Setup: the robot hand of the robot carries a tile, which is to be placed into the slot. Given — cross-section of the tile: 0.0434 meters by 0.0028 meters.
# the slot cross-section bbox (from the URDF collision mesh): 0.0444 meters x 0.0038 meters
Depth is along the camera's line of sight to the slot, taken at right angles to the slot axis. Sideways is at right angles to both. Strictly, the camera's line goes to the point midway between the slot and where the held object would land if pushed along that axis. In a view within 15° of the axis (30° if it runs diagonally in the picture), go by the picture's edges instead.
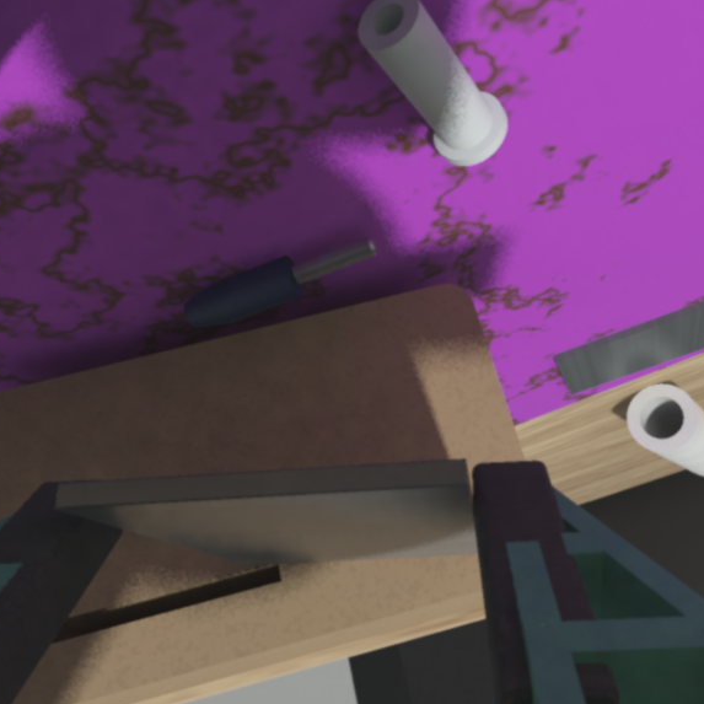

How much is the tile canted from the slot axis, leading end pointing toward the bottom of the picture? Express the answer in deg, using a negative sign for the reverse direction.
-2
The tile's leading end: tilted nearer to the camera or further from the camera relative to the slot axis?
nearer
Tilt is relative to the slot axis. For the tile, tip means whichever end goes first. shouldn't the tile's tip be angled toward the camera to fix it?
no
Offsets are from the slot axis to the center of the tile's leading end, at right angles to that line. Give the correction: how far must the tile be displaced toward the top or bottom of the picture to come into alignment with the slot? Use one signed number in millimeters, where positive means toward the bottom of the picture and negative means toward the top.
+21 mm
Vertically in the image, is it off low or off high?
High
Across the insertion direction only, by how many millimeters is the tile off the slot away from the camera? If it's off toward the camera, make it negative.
-32 mm
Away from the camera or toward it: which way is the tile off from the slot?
toward
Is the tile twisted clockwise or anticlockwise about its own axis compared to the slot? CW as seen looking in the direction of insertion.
clockwise
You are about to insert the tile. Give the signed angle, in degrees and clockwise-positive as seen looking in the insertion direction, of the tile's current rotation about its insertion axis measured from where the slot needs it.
+12°
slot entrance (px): (162, 603)
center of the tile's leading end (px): (362, 552)
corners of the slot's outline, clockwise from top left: (40, 625), (278, 560), (281, 581), (41, 646)
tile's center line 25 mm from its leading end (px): (334, 533)
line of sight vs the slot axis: 22°
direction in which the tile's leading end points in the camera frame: [0.09, 0.39, 0.92]
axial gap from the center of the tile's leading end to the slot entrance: 2 mm
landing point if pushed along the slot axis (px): (364, 554)
